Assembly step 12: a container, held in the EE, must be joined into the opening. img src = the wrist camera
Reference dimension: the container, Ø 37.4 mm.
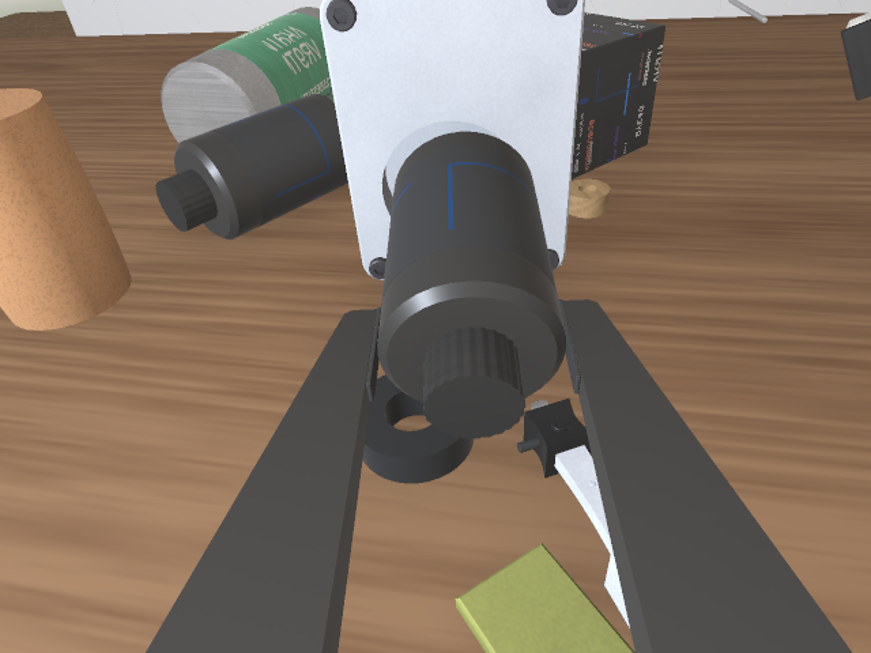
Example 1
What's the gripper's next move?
Swing the container's rear end 6 degrees closer to the camera, pivoting on its leading end. Move the container 3 mm left and 1 mm farther from the camera. Then push it straight in.
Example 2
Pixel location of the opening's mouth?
[451, 189]
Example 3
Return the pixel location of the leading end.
[463, 193]
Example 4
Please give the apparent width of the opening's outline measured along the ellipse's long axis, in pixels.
139
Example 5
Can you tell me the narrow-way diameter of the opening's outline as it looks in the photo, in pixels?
127
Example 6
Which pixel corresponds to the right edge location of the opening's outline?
[520, 187]
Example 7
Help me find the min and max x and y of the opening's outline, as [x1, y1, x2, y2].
[382, 121, 520, 249]
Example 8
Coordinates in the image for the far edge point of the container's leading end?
[464, 243]
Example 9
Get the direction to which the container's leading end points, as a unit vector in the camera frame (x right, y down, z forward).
[0.01, -0.70, 0.71]
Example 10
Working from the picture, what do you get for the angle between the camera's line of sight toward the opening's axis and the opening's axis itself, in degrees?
26
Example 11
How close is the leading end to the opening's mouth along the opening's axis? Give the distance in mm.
5 mm
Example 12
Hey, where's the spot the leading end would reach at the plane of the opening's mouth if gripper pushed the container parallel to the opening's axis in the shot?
[463, 185]
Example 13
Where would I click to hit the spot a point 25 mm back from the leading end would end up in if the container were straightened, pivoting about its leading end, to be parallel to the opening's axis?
[465, 241]
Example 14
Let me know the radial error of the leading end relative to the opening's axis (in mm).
4
